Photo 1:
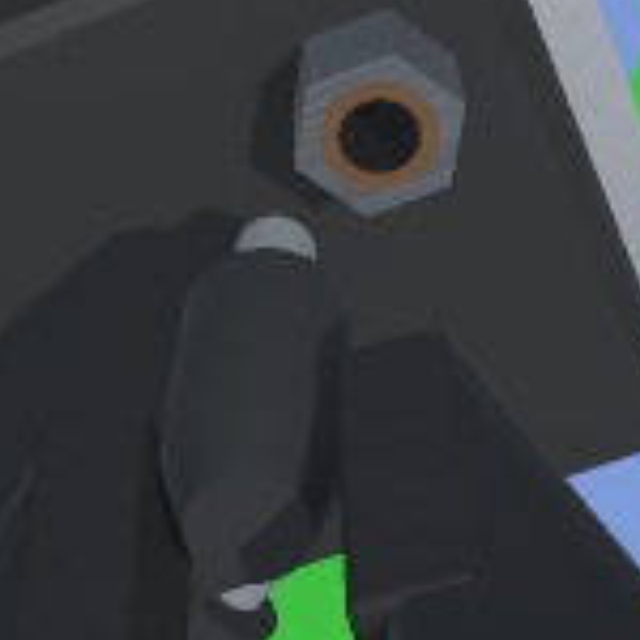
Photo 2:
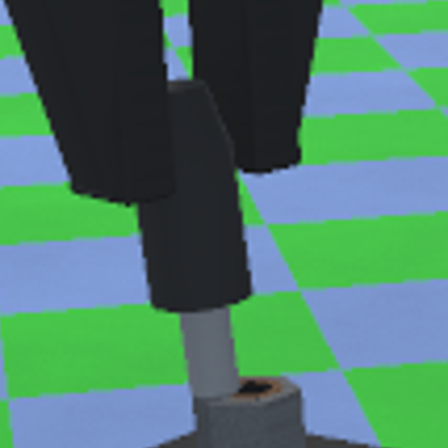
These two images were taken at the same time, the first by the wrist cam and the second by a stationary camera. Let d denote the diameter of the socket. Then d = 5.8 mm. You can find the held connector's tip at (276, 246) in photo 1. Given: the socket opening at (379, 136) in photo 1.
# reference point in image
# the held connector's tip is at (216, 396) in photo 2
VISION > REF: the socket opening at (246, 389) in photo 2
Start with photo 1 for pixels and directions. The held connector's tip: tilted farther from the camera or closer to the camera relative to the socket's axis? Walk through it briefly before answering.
If it were straight, the held connector would be seen about 29° from end-on
It's seen about 27° from end-on
Its back end leans 29 - 27 = 2° closer to the camera, so its tip points farther from the camera
Answer: farther
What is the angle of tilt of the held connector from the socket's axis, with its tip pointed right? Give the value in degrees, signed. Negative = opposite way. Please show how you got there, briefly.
Tip at (276, 246)
30 mm back along its center line: (252, 490)
If it were straight, that would be at (278, 504)
The difference has a component of 25.0 px left
At about 17.7 px/mm, that's 25.0 / 17.7 = 1.4 mm
Its back end leans asin(1.4 / 30) = 3° that way, so its tip points right
Answer: 3
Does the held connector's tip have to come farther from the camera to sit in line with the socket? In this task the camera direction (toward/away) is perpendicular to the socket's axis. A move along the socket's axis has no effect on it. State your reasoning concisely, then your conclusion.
Photo 1: tip at (276, 246), socket at (379, 136)
Photo 2: tip at (216, 396), socket at (246, 389)
Let g be the gap along the axis, d the offset away from photo 1's camera, and s the offset to the right in photo 1
s ≈ -7.6 mm
In photo 1 it looks 6.8 mm out along the axis: 0.44 g + 0.9 d + 0.05 s = 6.8
In photo 2 it looks -0.6 mm out along the axis: 0.96 g - 0.24 d + 0.13 s = -0.6
Solving: g = 2.1 mm, d = 6.9 mm
Answer: no
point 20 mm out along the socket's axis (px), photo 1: (396, 281)
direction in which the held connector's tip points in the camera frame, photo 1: [0.05, -0.39, 0.92]
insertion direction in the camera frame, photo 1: [0.00, -0.41, 0.91]
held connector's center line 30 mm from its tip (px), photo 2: (176, 122)
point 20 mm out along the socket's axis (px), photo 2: (232, 213)
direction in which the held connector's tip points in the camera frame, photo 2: [0.08, 0.92, 0.38]
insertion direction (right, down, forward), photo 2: [0.02, 0.92, 0.38]
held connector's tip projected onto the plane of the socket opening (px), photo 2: (217, 415)
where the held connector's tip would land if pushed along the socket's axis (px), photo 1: (276, 231)
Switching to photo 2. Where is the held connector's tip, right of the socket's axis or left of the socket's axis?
left
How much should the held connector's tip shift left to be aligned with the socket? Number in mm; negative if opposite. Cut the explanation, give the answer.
-3.4
